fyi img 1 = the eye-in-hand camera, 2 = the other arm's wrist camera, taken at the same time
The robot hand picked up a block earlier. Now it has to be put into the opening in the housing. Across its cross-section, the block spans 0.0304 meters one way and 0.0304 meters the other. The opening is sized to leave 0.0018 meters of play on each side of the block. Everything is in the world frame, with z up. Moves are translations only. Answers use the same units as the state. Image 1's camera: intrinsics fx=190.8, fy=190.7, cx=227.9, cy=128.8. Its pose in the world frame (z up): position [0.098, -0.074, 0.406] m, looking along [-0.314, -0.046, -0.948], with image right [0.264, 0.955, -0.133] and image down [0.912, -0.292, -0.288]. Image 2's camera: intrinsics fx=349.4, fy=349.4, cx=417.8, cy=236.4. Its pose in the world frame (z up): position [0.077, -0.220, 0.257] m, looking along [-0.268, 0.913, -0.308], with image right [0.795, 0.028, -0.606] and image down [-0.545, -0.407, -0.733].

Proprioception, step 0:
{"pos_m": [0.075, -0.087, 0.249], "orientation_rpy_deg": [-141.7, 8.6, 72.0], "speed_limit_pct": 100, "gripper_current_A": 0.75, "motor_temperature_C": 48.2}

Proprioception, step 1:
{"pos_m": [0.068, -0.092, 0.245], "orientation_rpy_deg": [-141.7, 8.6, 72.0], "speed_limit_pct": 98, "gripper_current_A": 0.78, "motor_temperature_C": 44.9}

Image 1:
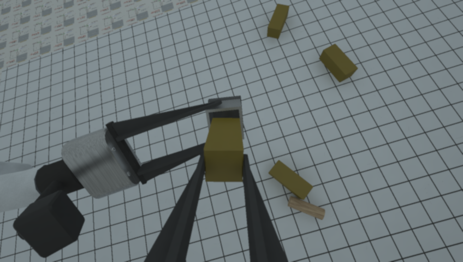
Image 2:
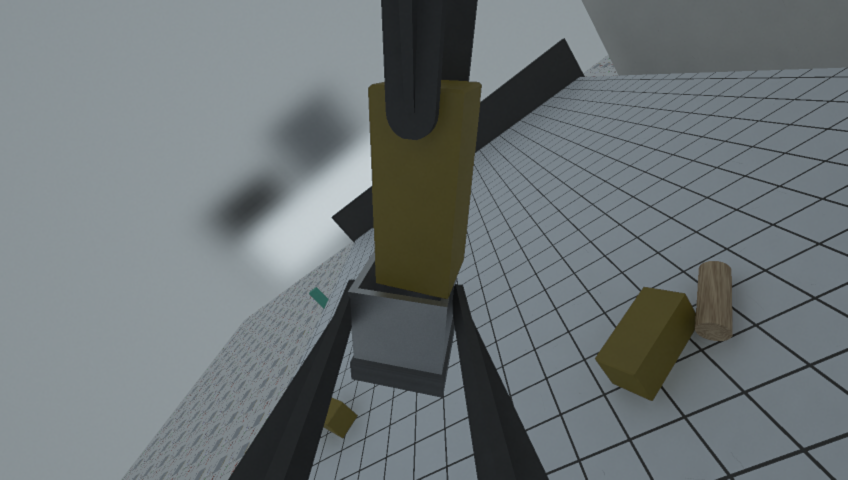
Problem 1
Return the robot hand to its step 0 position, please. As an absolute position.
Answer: [0.075, -0.087, 0.249]
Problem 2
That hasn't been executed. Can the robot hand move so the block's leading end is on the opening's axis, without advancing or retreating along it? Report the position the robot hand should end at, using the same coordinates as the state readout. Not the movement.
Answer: [0.063, -0.091, 0.249]
